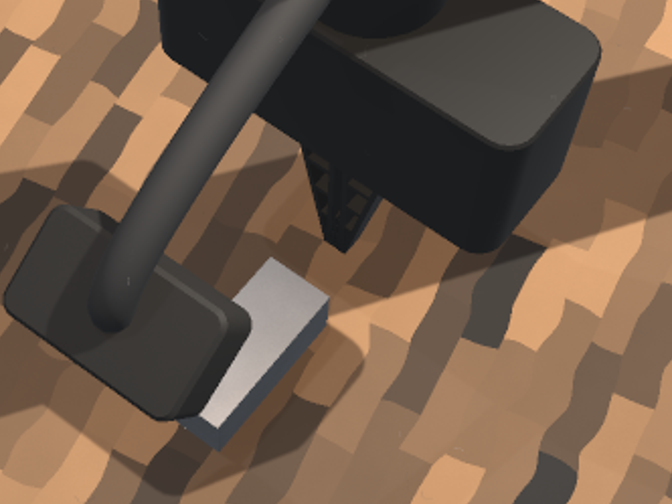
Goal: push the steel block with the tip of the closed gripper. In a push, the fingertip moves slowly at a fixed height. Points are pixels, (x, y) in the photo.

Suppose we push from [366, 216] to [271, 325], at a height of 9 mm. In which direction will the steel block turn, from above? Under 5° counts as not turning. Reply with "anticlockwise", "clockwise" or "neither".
neither
